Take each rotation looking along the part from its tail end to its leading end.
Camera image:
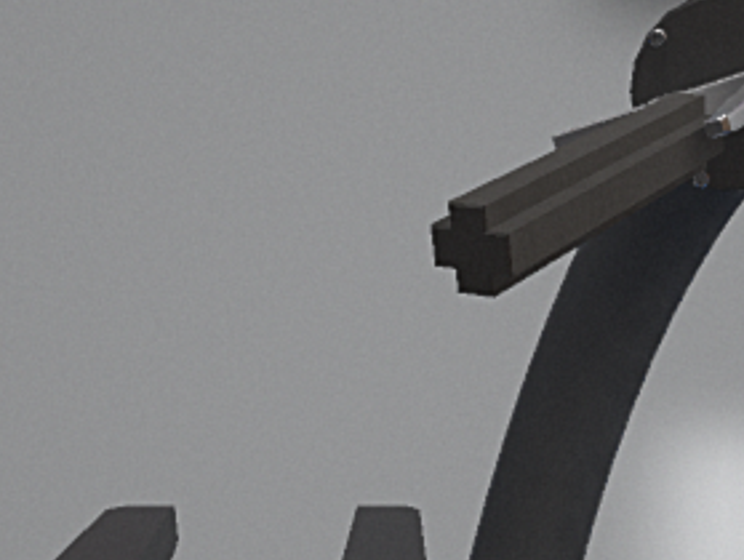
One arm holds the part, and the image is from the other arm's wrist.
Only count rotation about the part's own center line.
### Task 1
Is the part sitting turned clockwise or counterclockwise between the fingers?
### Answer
counterclockwise
